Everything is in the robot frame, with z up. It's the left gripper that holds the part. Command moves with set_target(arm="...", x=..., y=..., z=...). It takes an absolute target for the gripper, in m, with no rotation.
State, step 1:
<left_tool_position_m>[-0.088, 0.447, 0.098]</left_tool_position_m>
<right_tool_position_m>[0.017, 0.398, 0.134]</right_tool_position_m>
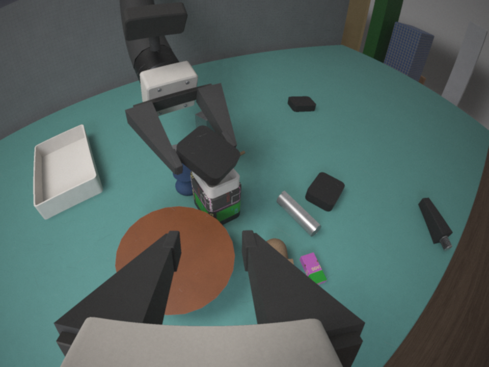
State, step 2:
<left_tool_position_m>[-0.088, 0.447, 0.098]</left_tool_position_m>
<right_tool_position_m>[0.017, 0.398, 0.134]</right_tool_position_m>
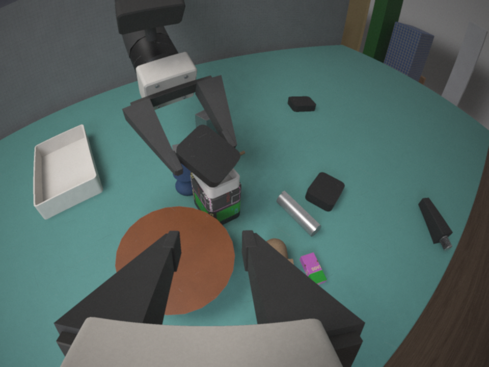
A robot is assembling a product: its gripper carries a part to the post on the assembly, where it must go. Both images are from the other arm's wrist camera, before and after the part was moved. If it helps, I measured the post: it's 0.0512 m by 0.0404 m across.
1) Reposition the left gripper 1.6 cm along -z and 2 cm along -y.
set_target(arm="left", x=-0.088, y=0.427, z=0.082)
